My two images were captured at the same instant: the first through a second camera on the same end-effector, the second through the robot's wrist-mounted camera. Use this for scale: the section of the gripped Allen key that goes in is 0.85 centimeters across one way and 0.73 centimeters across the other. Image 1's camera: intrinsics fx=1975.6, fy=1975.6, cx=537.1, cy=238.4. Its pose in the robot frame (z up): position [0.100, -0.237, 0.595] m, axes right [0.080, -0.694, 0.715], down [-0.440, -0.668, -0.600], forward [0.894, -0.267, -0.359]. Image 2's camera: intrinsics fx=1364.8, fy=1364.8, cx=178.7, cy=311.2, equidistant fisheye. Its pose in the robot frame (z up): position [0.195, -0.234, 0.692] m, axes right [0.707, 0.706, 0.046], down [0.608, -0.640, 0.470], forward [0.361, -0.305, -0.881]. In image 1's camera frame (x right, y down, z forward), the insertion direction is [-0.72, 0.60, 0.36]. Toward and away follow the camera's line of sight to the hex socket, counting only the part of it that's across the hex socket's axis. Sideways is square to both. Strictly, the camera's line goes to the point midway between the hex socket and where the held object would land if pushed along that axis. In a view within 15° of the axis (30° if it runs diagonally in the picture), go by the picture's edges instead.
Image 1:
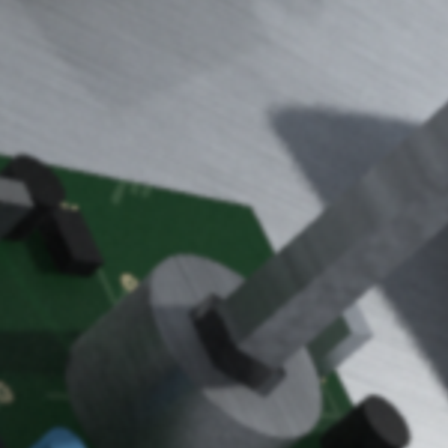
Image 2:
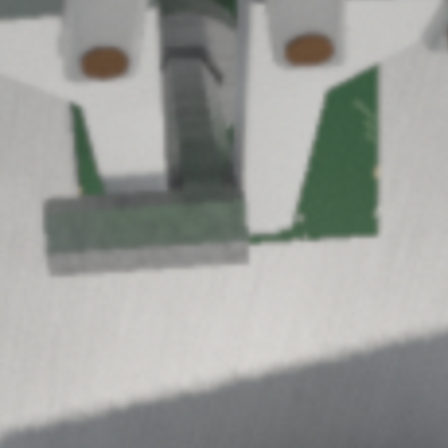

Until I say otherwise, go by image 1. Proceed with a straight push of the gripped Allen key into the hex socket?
Yes. It's lined up and straight, so guide it straight in.
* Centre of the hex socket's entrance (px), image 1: (238, 344)
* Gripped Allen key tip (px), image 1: (250, 333)
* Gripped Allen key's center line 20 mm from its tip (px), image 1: (414, 190)
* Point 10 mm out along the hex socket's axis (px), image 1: (317, 274)
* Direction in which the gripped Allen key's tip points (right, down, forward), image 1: [-0.72, 0.59, 0.36]
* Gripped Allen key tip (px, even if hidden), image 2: (185, 82)
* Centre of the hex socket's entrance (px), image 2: (185, 78)
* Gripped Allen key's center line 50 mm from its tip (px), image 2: (207, 233)
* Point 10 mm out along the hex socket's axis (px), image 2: (188, 102)
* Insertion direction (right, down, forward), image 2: [-0.05, -0.47, 0.88]
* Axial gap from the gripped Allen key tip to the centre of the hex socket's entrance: 2 mm
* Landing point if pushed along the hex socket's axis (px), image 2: (185, 78)
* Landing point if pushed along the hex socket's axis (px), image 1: (238, 344)
